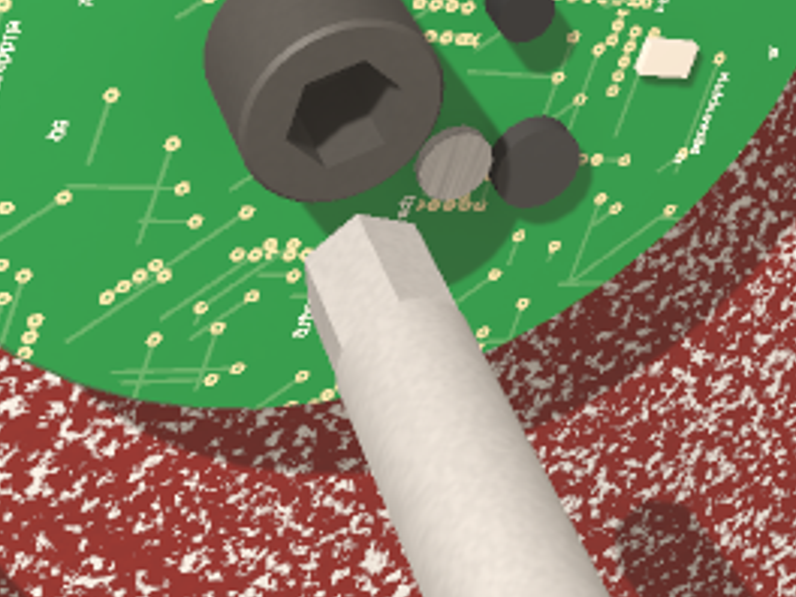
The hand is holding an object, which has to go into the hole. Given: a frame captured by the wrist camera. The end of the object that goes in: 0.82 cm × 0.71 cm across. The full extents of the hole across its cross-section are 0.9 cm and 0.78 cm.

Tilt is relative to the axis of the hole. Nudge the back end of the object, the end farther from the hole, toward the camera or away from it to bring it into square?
Away from it
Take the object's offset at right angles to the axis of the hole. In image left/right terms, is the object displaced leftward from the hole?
Yes
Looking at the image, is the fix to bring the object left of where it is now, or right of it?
The fix is to bring it right.
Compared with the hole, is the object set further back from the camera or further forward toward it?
Further forward
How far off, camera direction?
2.7 mm too close to the camera.
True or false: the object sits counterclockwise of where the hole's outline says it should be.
True.
